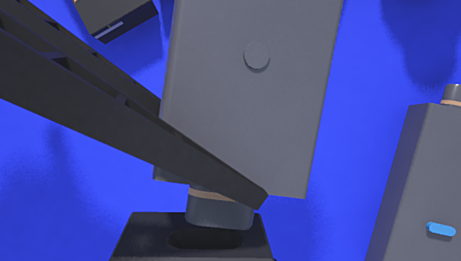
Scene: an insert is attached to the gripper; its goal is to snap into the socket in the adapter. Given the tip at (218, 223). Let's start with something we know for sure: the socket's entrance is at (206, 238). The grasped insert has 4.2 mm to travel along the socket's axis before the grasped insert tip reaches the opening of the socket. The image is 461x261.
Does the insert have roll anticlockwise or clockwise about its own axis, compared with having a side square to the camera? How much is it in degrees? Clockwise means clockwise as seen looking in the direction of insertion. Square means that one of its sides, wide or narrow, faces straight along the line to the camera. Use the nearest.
14° anticlockwise
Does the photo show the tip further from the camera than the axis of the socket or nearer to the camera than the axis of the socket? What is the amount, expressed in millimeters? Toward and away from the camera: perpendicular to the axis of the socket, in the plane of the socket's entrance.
0.2 mm further
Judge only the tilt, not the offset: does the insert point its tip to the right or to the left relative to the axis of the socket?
left
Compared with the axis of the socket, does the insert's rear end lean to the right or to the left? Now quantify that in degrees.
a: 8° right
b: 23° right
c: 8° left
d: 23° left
a
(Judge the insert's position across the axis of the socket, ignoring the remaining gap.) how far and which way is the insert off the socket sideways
3.0 mm right
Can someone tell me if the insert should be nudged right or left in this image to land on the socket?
It should be nudged left.
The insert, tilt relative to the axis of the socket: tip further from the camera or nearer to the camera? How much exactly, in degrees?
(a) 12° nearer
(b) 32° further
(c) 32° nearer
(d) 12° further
a
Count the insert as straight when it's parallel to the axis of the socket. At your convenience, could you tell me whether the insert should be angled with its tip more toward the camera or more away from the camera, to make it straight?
Away
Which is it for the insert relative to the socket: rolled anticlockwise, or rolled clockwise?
anticlockwise
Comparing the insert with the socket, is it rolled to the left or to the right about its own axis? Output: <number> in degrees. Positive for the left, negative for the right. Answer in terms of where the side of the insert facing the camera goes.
-9
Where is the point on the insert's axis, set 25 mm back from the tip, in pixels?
(234, 123)
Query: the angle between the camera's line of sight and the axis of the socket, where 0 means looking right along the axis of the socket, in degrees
60
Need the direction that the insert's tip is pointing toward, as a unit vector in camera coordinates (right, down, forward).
[-0.15, 0.98, 0.12]
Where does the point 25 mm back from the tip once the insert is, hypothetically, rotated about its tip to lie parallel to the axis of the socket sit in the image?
(220, 124)
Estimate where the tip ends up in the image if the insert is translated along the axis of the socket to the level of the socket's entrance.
(217, 238)
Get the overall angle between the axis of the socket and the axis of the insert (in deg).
15
